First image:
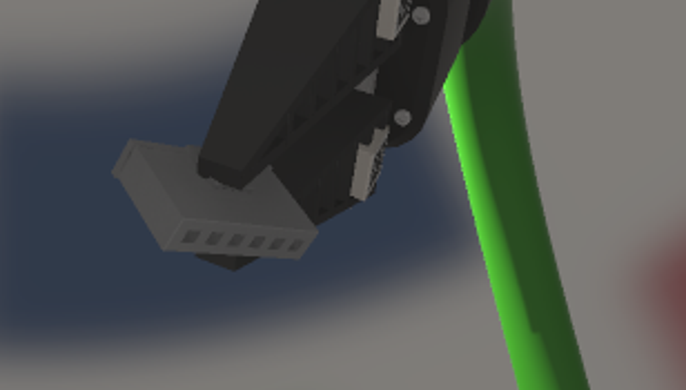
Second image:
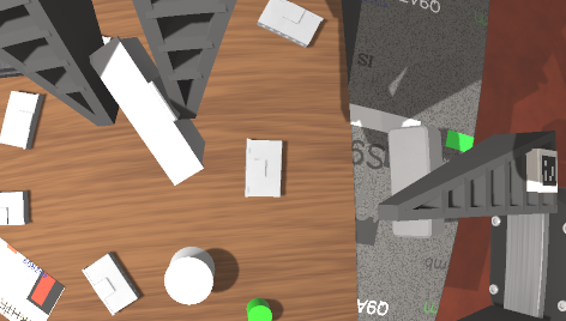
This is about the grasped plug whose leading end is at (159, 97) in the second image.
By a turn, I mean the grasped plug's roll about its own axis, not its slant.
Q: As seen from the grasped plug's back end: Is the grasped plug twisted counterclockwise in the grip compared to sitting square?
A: yes
